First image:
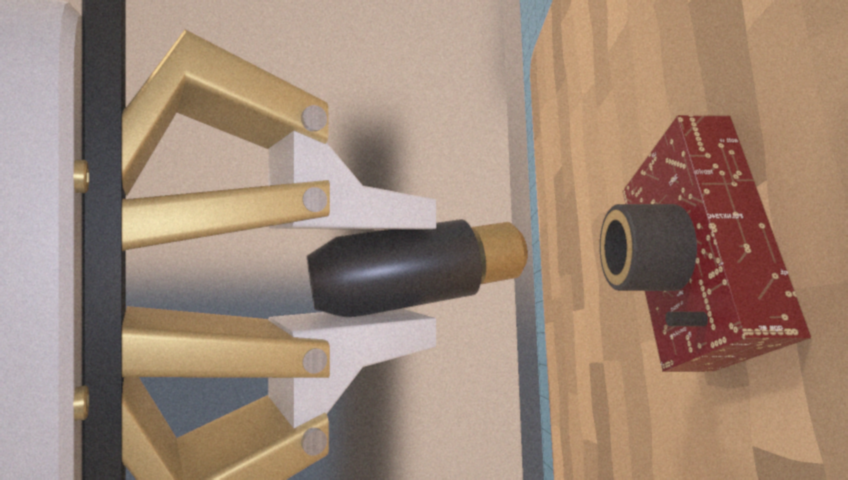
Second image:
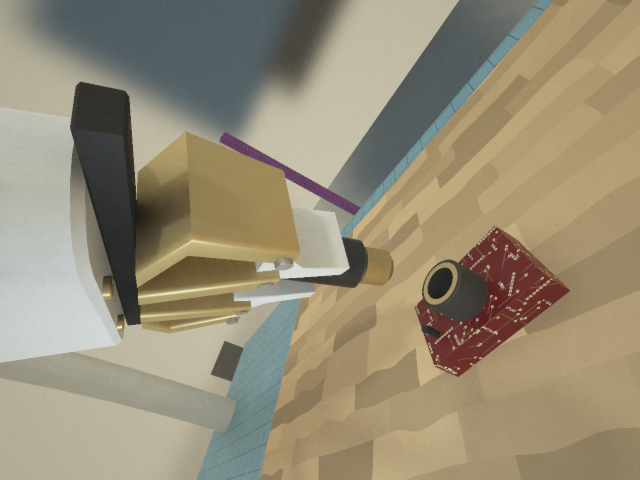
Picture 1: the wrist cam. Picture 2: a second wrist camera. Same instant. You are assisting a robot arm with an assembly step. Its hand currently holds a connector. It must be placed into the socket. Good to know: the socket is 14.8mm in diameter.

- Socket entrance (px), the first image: (615, 247)
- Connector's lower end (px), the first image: (518, 248)
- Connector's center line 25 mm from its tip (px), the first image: (423, 264)
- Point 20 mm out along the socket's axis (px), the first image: (539, 247)
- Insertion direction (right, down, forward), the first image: [1.00, 0.00, 0.01]
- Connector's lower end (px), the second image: (387, 268)
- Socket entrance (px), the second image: (439, 283)
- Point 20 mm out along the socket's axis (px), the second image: (402, 263)
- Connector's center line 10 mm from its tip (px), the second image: (364, 265)
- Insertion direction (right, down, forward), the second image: [0.86, 0.44, 0.25]
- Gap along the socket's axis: 26.9 mm
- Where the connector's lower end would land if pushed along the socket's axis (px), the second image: (439, 295)
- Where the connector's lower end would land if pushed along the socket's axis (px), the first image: (624, 248)
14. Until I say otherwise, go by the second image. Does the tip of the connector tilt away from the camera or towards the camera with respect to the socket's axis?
Away
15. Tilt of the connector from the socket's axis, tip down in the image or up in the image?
Up
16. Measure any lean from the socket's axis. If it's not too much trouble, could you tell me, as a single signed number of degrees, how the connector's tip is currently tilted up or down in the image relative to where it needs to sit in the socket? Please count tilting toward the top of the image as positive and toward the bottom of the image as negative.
+16.6°
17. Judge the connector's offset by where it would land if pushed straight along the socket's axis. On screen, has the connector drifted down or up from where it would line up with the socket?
Down
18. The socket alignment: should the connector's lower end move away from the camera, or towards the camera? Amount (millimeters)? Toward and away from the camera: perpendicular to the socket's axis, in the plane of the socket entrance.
3.4 mm away
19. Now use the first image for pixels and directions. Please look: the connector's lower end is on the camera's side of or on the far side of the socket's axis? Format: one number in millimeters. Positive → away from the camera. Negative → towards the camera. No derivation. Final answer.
-5.7
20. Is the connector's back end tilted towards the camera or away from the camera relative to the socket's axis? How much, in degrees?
14.7 degrees towards
